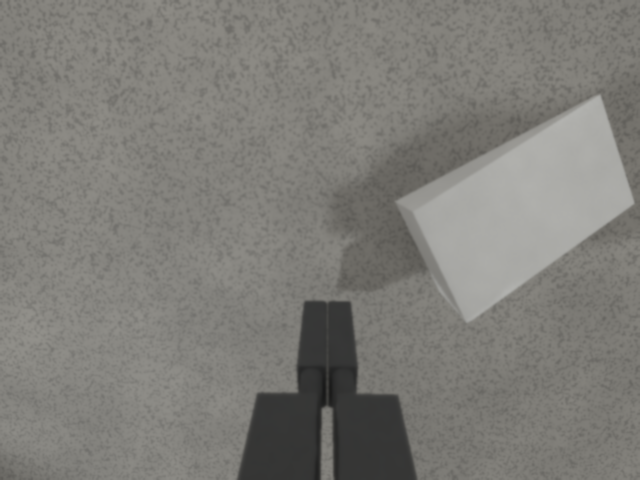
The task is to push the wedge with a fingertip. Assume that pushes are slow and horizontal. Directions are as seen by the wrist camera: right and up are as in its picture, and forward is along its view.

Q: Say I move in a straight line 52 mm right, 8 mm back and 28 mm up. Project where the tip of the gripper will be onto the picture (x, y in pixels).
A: [455, 255]

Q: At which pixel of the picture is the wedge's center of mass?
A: [496, 219]

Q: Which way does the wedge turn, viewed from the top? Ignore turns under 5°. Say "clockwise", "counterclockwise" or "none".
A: none
